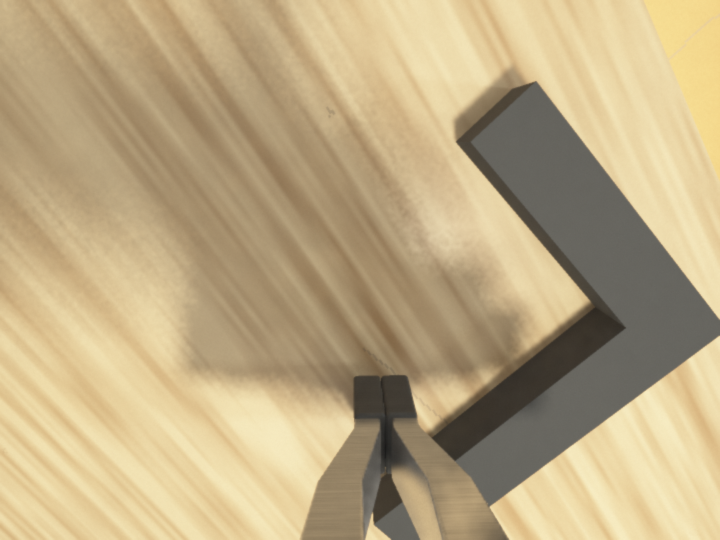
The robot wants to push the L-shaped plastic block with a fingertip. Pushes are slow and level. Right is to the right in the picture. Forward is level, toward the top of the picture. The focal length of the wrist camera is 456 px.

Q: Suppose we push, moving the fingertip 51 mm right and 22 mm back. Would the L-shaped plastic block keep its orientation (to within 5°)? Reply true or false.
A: false

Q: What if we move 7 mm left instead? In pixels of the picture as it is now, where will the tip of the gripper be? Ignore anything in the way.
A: (361, 402)

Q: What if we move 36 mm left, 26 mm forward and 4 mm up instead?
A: (270, 339)
